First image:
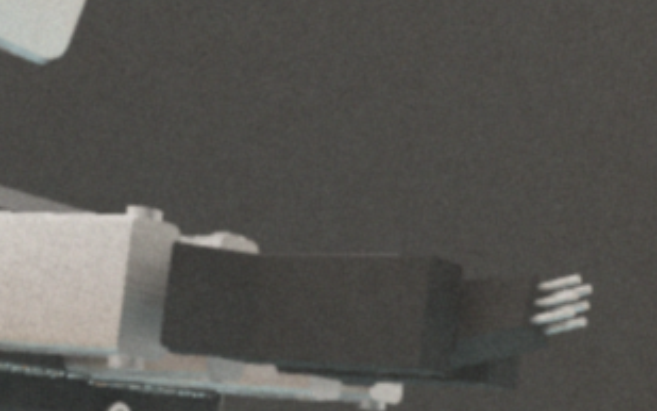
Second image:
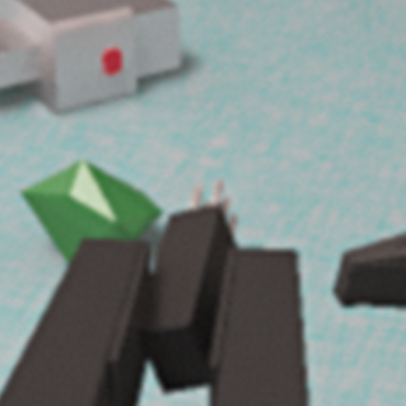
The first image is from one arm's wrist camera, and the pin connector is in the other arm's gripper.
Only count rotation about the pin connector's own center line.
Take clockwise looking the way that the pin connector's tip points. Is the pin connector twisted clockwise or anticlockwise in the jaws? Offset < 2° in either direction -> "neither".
Anticlockwise
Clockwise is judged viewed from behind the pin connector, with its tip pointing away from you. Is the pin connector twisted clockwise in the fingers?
No
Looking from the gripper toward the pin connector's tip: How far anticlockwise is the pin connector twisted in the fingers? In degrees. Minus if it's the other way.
21
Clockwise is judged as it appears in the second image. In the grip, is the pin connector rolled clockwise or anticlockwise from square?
Anticlockwise
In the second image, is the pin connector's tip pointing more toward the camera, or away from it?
Away
